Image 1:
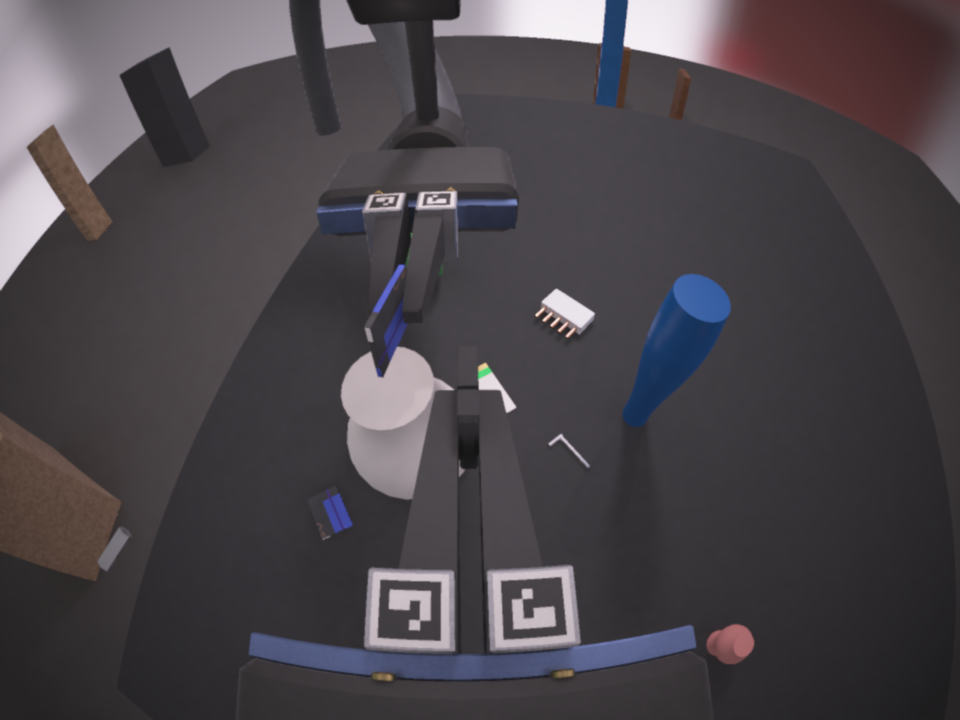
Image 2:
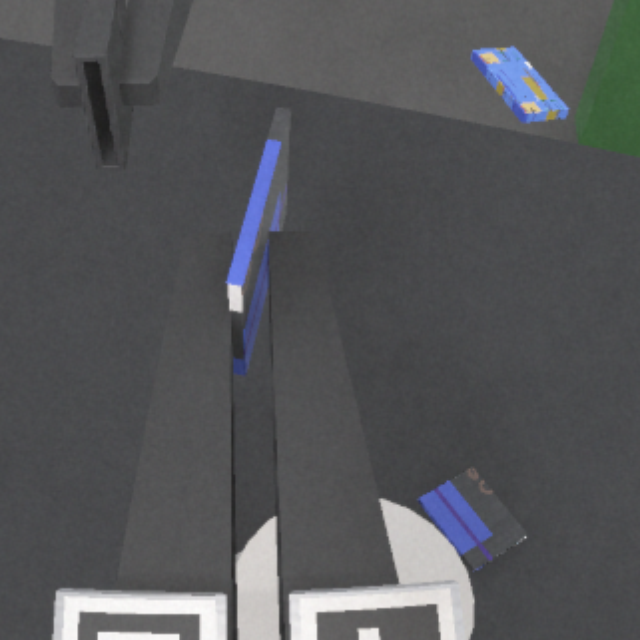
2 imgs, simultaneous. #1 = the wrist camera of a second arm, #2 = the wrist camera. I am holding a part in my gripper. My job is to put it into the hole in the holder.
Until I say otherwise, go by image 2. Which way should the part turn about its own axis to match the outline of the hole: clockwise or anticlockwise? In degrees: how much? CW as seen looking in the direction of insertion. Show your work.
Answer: Across its leading end, its midline runs from (275, 161) to (288, 163)
Matched to the hole, that would run from (275, 161) to (288, 163)
So it's rolled about 0°
=> 0°
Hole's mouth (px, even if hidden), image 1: (467, 377)
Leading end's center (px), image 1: (374, 354)
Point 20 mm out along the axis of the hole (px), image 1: (467, 329)
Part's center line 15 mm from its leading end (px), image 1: (389, 322)
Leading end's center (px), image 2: (281, 162)
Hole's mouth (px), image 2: (100, 117)
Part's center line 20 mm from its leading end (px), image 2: (255, 263)
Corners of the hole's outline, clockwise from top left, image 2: (82, 62), (98, 62), (117, 166), (103, 166)
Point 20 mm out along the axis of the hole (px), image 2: (86, 211)
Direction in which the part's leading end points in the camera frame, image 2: [0.19, -0.73, 0.65]
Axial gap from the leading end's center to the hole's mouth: 10.1 mm
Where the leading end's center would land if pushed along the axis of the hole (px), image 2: (279, 117)
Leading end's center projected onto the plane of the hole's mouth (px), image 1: (369, 379)

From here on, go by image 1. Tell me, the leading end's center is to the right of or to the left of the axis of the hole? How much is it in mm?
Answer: 29.5 mm left

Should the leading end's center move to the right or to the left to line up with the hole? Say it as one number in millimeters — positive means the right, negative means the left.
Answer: 29.5
